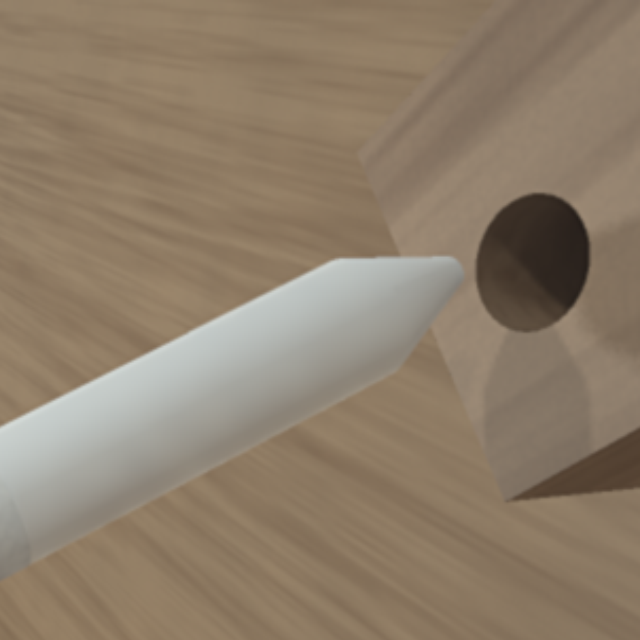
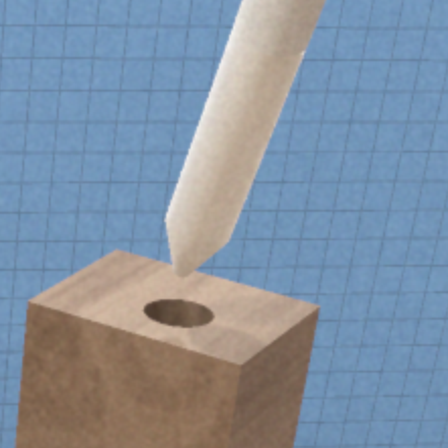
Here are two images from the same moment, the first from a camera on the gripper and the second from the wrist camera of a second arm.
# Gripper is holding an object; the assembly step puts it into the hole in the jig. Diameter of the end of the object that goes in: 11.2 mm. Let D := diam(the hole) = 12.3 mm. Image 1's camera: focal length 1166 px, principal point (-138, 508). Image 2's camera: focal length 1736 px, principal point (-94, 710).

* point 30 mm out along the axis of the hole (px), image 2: (203, 138)
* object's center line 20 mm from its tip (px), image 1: (266, 366)
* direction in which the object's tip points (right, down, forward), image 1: [0.88, -0.44, 0.17]
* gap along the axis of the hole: 8 mm

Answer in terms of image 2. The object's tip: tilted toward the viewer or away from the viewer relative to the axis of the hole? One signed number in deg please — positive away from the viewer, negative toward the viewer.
20.1

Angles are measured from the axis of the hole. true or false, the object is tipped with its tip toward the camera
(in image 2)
false
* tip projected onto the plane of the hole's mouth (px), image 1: (520, 269)
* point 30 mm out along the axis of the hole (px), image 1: (244, 271)
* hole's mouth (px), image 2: (178, 313)
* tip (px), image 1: (451, 271)
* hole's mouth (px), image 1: (529, 263)
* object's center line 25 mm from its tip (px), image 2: (225, 153)
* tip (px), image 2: (181, 271)

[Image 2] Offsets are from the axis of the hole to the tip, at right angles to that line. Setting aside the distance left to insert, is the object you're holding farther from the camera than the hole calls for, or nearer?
Nearer
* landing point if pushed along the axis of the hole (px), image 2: (175, 314)
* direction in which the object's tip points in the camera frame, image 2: [-0.15, 0.53, 0.83]
